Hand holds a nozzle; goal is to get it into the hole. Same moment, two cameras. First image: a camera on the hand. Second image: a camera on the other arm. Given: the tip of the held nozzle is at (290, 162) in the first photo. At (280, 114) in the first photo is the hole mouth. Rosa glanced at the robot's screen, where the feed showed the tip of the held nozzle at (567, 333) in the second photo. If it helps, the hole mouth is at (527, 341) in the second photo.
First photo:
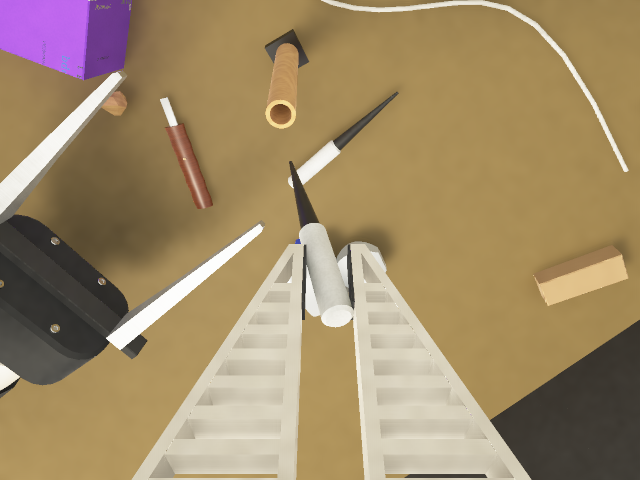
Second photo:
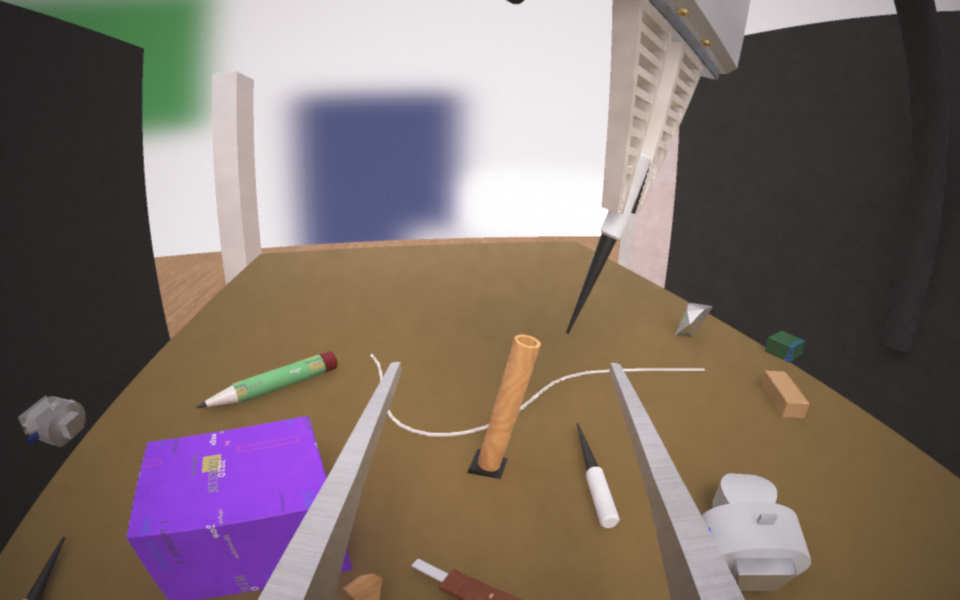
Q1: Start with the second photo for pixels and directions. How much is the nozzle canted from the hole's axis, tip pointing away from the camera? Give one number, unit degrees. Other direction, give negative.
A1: -9
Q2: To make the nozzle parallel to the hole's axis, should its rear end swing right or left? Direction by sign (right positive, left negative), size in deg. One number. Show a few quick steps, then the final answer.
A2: Tip at (567, 333)
50 mm back along its center line: (613, 225)
If it were straight, that would be at (602, 222)
The difference has a component of 13.0 px right
At about 2.44 px/mm, that's 13.0 / 2.44 = 5.3 mm
Its rear end leans asin(5.3 / 50) = 6° that way, so its tip points left
=> -6
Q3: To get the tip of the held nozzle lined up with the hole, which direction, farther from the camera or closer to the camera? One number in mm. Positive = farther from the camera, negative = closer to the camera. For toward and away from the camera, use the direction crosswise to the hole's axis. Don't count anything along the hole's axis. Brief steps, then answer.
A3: The second photo: tip at (567, 333), hole at (527, 341)
The first photo: tip at (290, 162), hole at (280, 114)
Let g be the gap along the axis, d the offset away from the second photo's camera, and s the offset to the right in the second photo
s ≈ 15.6 mm
In the second photo it looks 8.3 mm out along the axis: 0.9 g + 0.43 d - 0.02 s = 8.3
In the first photo it looks 6.2 mm across the axis (right is positive): 0.8 d + 0.6 s = 6.2
Solving: g = 11.5 mm, d = -3.9 mm
=> +3.9
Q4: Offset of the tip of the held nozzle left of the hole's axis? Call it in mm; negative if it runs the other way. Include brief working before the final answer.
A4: Tip at (567, 333), hole at (527, 341)
Gap along the axis ≈ 11.4 mm
Pushed straight in, it lands at (559, 355)
Its miss has a component of 34.9 px right
Scale that way ≈ 2.23 px/mm
Offset = 34.9 / 2.23 = 15.7 mm
=> -15.7
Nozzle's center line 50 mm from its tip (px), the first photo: (314, 241)
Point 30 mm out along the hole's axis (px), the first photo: (276, 150)
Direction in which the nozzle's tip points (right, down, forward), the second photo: [-0.36, 0.90, 0.24]
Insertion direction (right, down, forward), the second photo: [-0.22, 0.90, 0.37]
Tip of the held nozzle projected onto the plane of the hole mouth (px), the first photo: (291, 149)
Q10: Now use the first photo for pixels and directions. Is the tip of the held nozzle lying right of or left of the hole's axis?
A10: Right
